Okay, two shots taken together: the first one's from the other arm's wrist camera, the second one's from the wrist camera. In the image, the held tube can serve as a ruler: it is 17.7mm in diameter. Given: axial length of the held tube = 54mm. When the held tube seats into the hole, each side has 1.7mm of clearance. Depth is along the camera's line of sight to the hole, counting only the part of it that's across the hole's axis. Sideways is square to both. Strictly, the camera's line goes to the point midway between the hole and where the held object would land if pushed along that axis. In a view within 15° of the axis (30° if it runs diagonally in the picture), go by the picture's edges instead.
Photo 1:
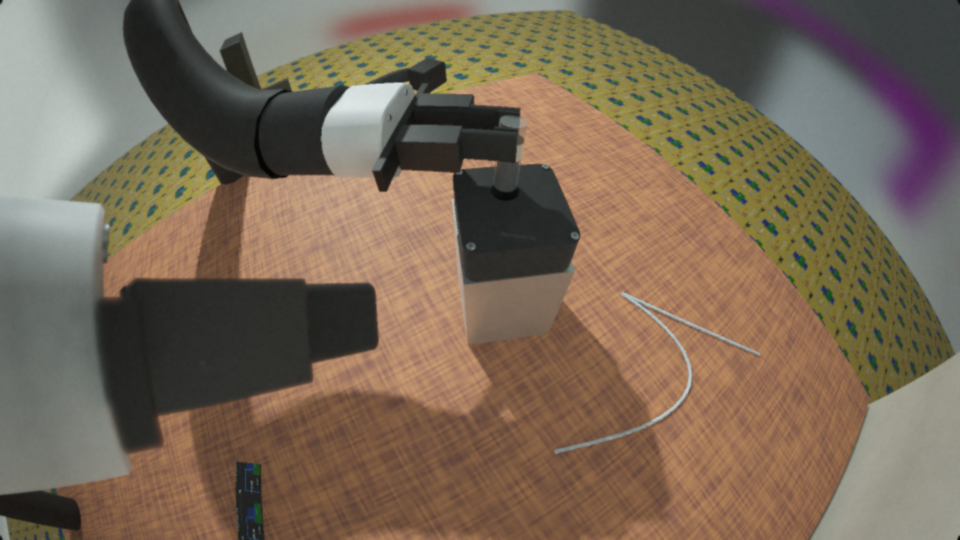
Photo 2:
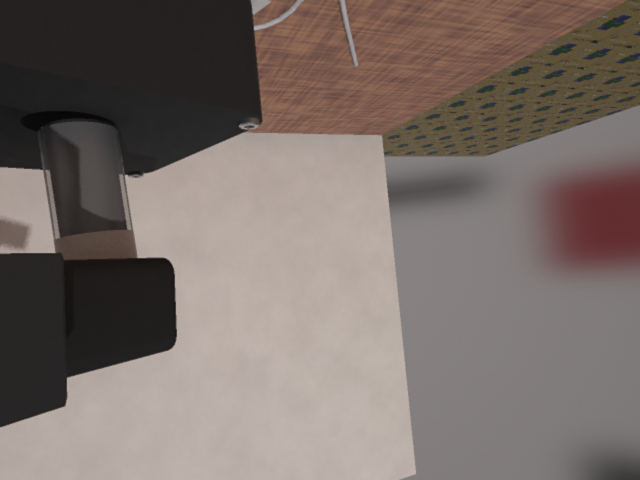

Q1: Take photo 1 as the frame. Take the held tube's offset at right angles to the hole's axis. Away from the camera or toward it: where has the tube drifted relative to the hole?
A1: Away from it

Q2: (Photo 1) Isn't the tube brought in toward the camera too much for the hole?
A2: No

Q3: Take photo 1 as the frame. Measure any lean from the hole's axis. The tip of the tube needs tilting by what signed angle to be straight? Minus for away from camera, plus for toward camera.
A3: -3°

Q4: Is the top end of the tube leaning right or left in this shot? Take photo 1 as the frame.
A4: Right.

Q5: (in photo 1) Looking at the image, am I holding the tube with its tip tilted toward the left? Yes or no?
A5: Yes
